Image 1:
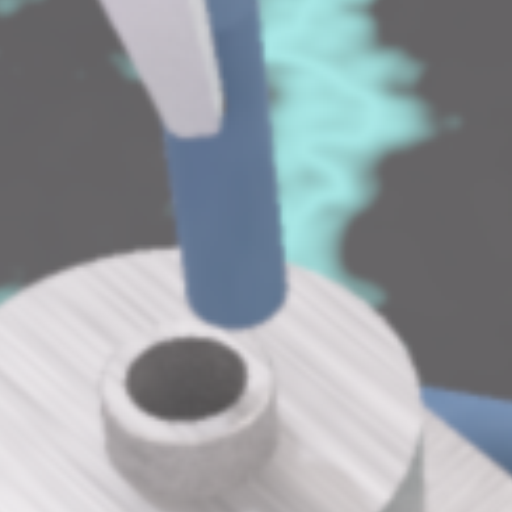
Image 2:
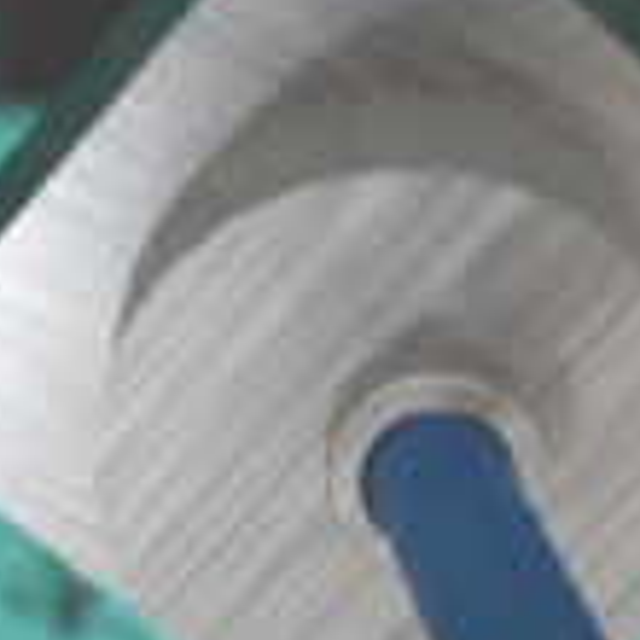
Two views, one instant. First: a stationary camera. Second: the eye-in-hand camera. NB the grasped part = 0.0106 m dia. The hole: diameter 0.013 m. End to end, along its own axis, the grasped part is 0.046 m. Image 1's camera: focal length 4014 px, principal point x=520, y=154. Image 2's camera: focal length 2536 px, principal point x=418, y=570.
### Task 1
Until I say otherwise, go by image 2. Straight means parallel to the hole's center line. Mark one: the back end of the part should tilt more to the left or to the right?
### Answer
left
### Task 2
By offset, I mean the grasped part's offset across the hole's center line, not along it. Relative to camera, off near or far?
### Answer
Near
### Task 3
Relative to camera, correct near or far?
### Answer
Far
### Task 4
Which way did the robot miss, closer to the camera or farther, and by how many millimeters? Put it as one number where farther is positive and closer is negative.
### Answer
-6.1 mm
